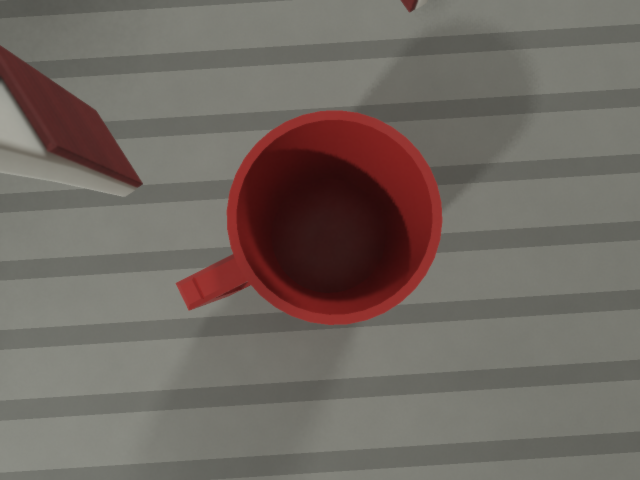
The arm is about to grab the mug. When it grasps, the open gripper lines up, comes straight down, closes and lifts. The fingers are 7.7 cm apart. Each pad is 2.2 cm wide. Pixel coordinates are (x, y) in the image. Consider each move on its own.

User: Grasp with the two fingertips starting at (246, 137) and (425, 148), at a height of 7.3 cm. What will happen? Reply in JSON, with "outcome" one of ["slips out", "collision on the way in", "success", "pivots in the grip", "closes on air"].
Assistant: {"outcome": "slips out"}

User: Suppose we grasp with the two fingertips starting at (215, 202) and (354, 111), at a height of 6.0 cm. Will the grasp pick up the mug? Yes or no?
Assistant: No

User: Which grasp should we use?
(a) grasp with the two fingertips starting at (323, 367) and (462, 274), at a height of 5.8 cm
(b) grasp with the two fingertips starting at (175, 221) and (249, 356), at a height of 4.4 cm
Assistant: (b)

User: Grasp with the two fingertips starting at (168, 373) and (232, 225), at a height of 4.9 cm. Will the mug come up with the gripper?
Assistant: No.

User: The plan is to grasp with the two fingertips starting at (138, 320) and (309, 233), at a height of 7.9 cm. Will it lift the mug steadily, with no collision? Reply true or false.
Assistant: true

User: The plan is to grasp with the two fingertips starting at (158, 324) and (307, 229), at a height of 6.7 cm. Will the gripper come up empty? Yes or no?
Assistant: No

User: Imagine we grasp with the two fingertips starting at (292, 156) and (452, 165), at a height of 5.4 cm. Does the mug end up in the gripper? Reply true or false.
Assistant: false

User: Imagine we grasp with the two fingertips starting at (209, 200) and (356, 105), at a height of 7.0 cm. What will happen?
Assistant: It slips out as the fingers close.

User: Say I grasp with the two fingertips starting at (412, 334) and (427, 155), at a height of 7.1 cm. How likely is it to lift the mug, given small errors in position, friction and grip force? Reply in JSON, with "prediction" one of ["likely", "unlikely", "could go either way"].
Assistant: {"prediction": "unlikely"}

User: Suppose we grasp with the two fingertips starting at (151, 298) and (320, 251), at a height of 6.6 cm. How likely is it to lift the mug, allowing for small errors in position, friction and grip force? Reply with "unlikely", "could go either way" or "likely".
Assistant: likely
